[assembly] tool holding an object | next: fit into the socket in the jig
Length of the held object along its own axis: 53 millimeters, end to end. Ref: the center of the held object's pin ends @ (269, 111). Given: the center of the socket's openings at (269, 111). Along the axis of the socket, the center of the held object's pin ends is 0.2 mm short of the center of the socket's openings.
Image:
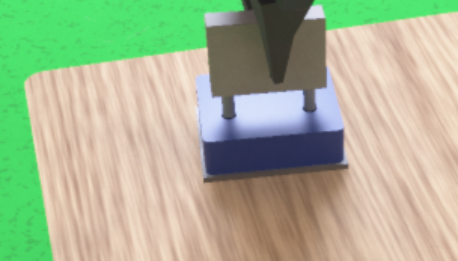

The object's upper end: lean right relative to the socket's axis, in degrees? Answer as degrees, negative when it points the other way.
0
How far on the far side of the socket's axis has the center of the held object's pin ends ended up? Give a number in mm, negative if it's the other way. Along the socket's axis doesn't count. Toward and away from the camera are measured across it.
-0.1
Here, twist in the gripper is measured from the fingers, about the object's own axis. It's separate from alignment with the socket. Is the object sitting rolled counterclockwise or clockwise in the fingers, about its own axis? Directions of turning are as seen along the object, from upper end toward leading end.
clockwise
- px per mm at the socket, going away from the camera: 1.2
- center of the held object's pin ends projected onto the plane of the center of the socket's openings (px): (269, 111)
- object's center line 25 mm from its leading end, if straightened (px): (267, 67)
